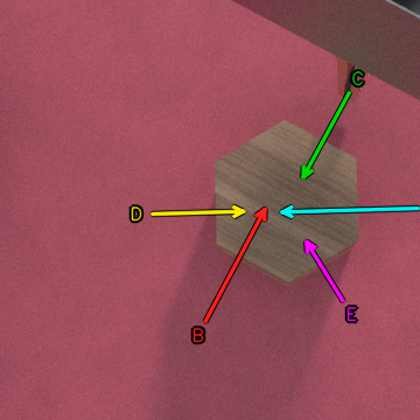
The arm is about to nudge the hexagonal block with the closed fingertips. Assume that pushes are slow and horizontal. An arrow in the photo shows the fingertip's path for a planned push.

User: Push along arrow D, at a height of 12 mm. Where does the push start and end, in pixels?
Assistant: From (152, 213) to (243, 211)

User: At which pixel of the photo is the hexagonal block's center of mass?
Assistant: (286, 207)

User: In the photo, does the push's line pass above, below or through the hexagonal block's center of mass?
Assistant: Through it

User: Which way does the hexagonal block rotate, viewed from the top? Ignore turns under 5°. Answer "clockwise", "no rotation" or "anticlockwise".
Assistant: no rotation
